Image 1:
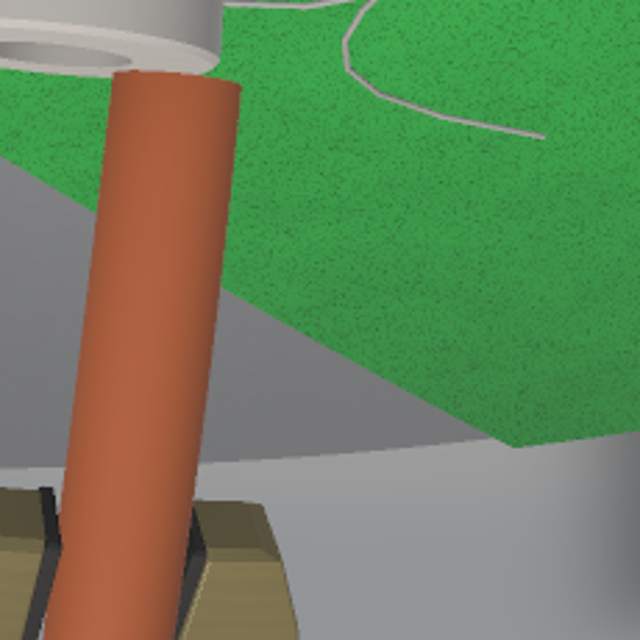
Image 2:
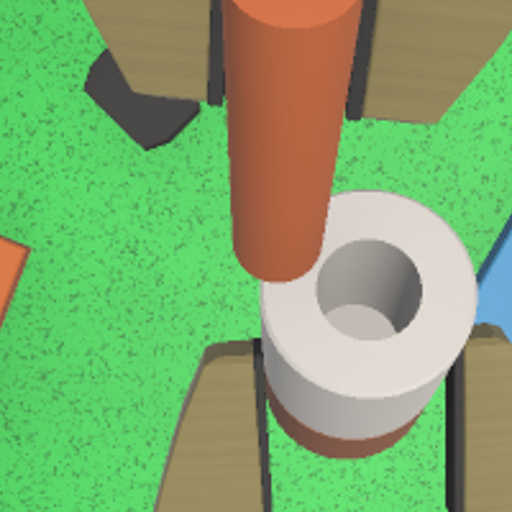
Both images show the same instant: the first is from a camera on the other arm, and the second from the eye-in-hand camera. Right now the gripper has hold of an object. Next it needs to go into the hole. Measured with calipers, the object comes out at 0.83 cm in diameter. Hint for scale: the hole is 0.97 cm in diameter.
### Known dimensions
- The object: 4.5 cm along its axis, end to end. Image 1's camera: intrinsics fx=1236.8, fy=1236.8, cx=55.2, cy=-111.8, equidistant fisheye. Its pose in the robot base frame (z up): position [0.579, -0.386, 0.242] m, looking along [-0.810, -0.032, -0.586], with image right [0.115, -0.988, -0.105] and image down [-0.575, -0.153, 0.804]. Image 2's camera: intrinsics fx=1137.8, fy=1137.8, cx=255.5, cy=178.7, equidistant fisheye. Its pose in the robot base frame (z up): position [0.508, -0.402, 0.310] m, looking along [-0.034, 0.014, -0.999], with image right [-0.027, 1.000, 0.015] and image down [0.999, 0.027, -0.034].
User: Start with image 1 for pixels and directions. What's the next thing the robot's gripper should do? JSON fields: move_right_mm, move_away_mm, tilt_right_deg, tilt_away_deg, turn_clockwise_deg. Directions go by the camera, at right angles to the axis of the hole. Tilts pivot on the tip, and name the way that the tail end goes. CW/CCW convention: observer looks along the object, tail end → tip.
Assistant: {"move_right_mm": -7.9, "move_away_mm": -5.5, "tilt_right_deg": 1, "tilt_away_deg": -1, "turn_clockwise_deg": 0}
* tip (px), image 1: [177, 80]
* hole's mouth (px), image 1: [51, 55]
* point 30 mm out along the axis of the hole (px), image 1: [2, 548]
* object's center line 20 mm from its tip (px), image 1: [141, 390]
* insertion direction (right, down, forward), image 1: [0.10, -0.96, 0.26]
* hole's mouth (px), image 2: [369, 289]
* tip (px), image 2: [277, 240]
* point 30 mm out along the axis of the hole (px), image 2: [402, 156]
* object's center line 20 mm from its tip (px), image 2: [283, 149]
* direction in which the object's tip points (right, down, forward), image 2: [0.00, 0.39, 0.92]
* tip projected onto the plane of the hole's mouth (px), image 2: [277, 240]
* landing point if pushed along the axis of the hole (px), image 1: [177, 77]
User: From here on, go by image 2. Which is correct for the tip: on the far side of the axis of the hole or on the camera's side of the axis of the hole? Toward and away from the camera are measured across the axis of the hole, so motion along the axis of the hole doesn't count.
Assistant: far side
